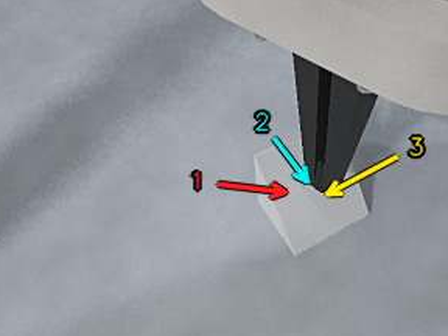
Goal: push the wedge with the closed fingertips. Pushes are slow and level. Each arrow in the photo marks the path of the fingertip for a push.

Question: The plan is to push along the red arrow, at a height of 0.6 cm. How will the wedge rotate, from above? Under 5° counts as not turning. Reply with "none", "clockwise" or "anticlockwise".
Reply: anticlockwise
